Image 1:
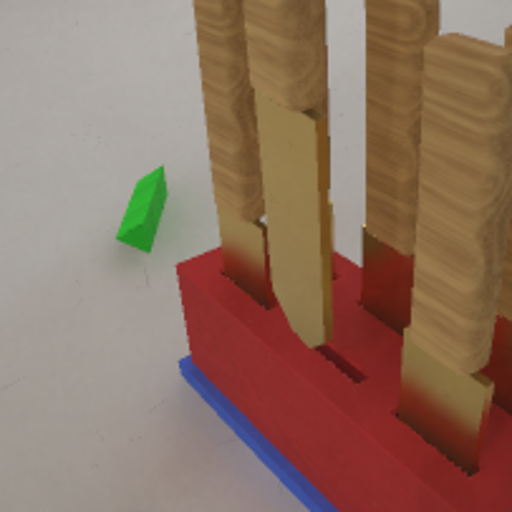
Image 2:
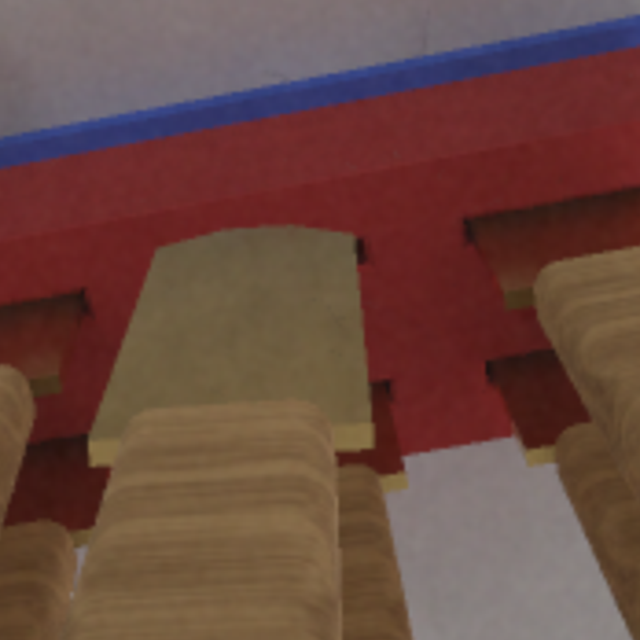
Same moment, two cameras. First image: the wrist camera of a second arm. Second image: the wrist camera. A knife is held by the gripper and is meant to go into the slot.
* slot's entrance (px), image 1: [331, 353]
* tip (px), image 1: [302, 337]
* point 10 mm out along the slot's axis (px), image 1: [330, 322]
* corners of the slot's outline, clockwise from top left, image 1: [296, 332], [307, 326], [368, 375], [357, 381]
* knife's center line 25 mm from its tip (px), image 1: [297, 253]
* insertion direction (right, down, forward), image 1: [0.05, 0.79, 0.62]
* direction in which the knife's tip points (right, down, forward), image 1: [0.06, 0.74, 0.66]
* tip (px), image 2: [258, 231]
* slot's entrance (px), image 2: [275, 269]
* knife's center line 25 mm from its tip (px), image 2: [249, 297]
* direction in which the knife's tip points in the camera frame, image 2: [0.03, -0.32, 0.95]
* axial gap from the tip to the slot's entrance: 10.1 mm
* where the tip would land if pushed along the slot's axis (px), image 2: [257, 207]
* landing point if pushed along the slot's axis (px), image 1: [304, 369]

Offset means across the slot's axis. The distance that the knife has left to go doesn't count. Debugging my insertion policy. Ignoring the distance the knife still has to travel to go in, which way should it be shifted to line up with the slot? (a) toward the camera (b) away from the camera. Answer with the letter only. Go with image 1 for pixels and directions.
b

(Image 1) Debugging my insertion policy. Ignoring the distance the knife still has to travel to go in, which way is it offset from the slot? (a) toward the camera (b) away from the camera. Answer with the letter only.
a

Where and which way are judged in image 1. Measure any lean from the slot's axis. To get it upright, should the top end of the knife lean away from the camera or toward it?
away

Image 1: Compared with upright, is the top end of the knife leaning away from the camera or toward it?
toward

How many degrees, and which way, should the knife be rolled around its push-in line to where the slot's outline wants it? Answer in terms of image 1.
6° counterclockwise.

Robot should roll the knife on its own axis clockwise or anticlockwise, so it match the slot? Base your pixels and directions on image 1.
anticlockwise

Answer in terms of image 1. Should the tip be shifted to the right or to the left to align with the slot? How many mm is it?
right, 6.9 mm

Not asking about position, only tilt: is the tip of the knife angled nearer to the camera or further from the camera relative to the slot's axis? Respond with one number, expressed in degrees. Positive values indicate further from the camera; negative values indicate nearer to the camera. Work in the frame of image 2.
+2

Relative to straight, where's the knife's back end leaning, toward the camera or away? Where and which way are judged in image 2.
It's leaning toward the camera.
